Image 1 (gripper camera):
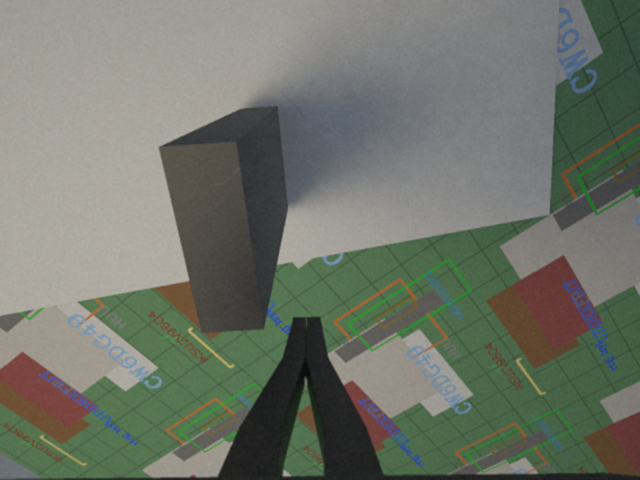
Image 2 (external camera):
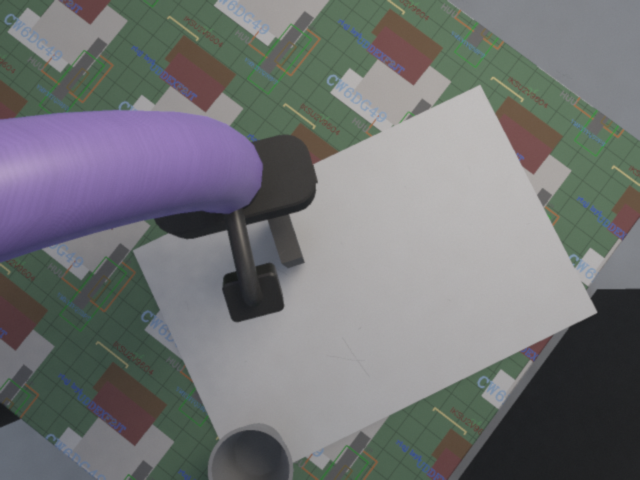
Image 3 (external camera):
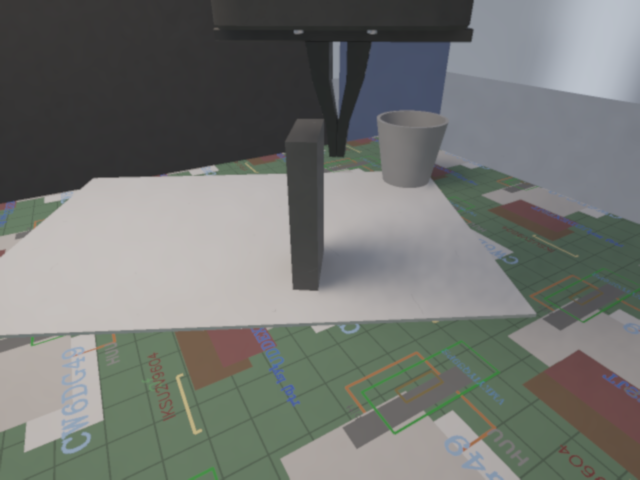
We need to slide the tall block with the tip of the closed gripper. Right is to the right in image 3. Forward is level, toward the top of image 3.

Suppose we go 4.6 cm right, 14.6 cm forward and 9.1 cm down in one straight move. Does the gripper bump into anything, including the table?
No.
